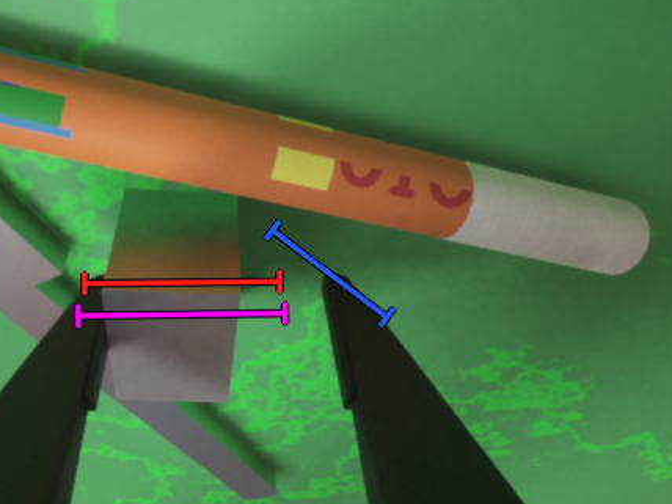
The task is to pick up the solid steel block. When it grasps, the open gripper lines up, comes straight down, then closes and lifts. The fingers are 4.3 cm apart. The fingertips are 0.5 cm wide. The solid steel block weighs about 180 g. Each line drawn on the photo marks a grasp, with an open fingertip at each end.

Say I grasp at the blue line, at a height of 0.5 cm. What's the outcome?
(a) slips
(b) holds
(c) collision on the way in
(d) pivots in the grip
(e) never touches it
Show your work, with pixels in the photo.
Open fingertips: (272, 230) and (386, 317)
Way in: a finger hits the solid steel block at (239, 301).
Answer: c
